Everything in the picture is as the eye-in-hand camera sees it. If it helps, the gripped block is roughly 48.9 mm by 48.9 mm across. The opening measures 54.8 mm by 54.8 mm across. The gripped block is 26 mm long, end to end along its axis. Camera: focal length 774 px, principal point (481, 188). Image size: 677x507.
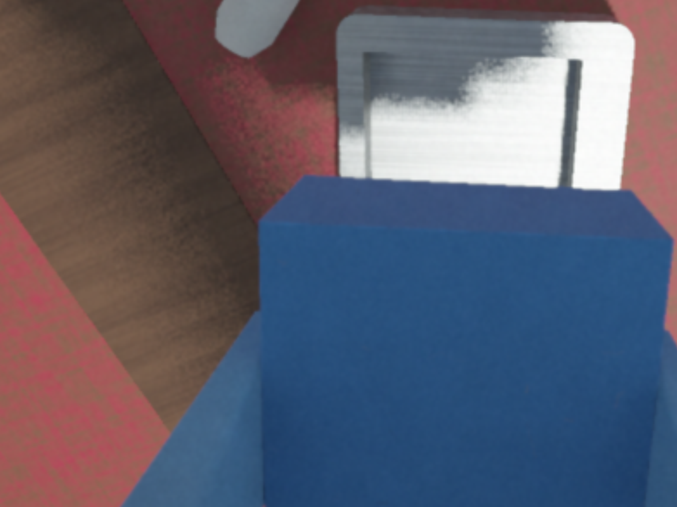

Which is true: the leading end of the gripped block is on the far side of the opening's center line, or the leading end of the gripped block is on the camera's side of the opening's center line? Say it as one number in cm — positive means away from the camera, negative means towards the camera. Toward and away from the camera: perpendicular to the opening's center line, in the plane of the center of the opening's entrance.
0.02
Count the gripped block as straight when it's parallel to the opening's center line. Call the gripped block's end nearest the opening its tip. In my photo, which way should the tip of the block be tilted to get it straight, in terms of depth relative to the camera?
Toward the camera
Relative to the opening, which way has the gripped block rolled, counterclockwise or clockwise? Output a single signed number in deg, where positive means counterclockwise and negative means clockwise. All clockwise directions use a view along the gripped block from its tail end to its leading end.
-1
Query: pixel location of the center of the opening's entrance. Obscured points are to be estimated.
(470, 160)
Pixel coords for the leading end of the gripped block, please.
(461, 333)
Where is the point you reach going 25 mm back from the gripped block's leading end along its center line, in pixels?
(459, 415)
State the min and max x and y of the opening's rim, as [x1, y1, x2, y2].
[362, 51, 583, 258]
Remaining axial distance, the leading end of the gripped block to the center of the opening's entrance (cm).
8.51 cm
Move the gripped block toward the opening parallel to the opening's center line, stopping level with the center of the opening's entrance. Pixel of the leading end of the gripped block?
(470, 161)
